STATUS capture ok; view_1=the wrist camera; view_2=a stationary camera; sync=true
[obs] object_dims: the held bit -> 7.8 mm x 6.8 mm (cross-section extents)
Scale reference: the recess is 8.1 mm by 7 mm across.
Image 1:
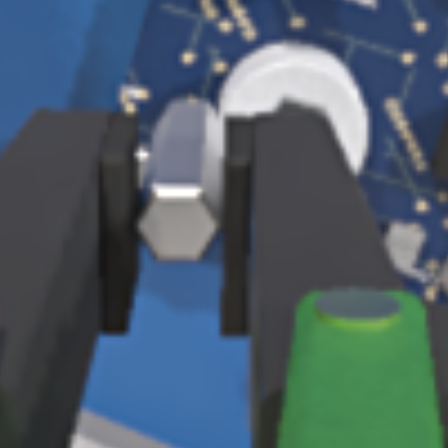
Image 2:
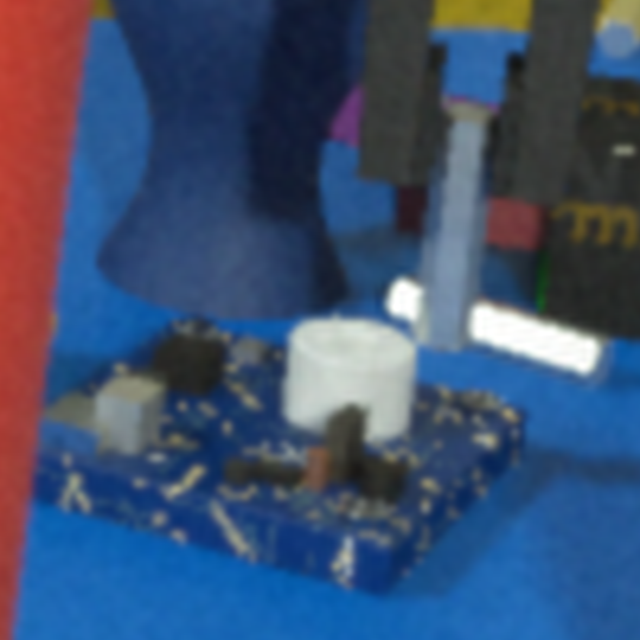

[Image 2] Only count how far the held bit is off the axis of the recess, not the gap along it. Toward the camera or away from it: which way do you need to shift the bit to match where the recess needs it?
Away
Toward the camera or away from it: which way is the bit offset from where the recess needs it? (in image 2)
Toward
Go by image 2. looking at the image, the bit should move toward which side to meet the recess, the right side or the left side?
the left side
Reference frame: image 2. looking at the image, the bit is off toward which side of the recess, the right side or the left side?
the right side
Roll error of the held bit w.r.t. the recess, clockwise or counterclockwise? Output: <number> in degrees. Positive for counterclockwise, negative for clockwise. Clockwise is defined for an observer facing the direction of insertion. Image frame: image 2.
17
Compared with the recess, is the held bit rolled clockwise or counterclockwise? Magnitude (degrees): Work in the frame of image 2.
17° counterclockwise
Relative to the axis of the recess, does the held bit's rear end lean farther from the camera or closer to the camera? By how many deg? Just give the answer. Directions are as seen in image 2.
0°
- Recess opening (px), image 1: (293, 136)
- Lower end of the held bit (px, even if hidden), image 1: (190, 130)
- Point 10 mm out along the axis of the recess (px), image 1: (297, 161)
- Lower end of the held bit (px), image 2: (441, 343)
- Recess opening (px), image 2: (354, 341)
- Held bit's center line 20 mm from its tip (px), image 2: (459, 199)
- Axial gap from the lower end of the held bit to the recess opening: 2 mm
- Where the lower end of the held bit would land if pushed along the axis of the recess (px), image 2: (439, 356)
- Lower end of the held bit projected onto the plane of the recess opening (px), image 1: (190, 126)
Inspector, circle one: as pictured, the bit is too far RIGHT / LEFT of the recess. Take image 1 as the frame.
Left
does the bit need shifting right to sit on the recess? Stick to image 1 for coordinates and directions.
yes
